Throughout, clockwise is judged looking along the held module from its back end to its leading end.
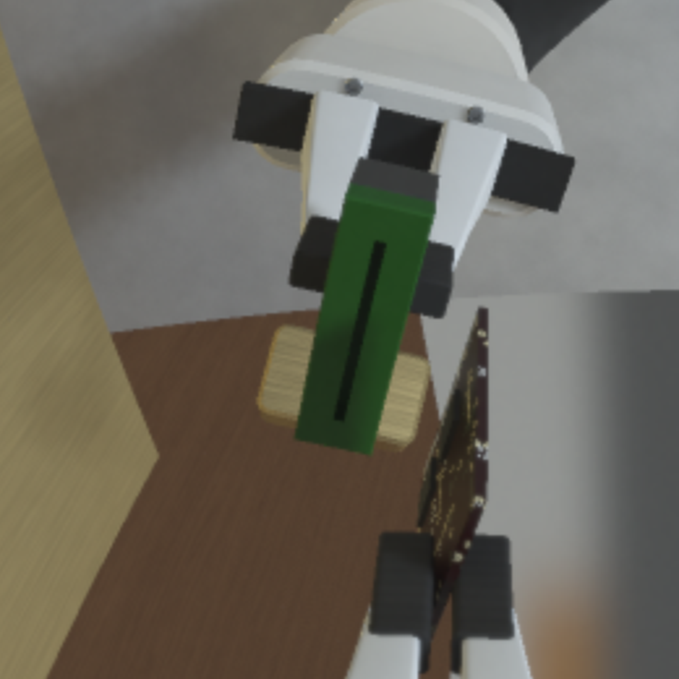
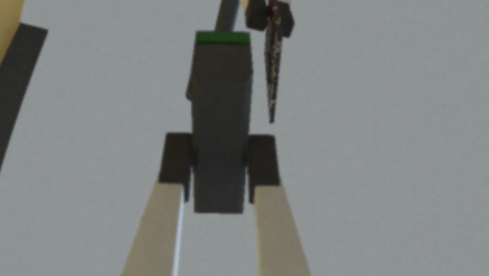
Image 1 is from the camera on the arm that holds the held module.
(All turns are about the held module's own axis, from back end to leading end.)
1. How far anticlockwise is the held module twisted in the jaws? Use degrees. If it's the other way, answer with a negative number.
-13
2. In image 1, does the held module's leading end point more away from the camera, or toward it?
away
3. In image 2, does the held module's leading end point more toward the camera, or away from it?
toward
